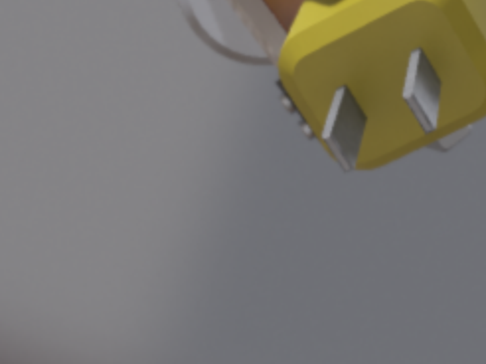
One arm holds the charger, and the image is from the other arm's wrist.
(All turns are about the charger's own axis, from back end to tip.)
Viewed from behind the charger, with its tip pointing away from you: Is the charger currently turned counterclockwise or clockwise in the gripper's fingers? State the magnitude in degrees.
counterclockwise, 5°
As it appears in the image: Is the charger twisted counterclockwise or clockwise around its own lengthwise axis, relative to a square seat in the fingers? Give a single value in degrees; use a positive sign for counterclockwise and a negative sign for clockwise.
-5
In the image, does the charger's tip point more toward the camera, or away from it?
toward
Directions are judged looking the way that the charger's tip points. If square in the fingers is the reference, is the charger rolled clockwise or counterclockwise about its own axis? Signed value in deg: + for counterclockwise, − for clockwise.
+5
